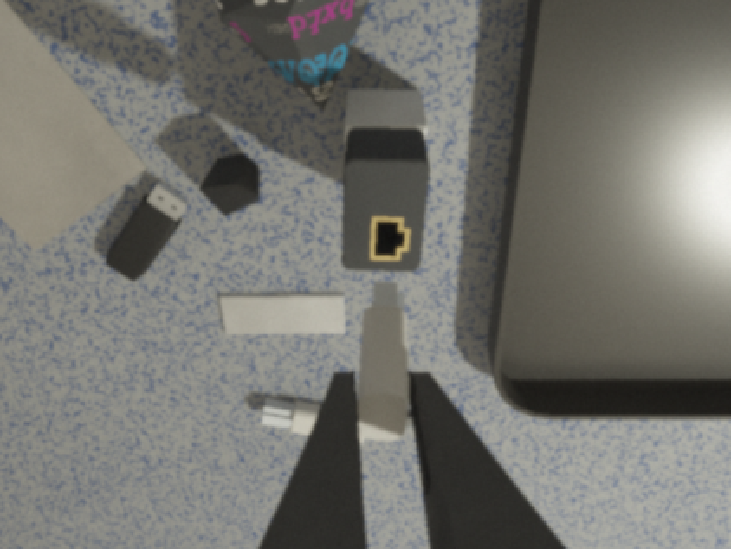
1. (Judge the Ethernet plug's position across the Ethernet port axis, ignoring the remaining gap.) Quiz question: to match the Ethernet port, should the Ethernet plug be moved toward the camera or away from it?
Toward it

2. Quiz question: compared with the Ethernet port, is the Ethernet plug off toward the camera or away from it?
Away from it

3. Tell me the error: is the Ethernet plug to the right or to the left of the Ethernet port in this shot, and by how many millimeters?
To the left, 1 millimeter

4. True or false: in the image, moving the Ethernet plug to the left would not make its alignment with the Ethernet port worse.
False
